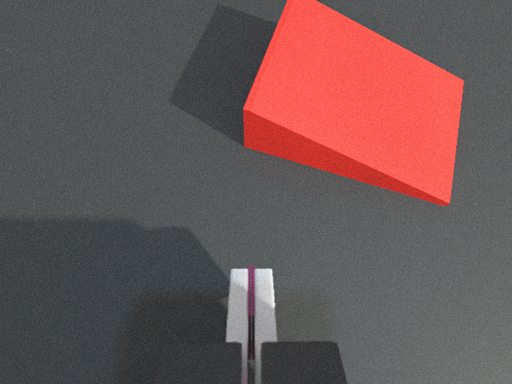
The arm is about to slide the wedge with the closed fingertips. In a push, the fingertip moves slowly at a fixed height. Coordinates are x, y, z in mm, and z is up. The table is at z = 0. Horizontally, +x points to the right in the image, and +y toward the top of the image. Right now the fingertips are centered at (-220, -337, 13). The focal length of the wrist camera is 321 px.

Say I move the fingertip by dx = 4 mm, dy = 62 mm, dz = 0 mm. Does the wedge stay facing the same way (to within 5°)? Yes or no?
No

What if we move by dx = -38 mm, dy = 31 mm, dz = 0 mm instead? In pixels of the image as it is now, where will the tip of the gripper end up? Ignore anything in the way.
(126, 181)
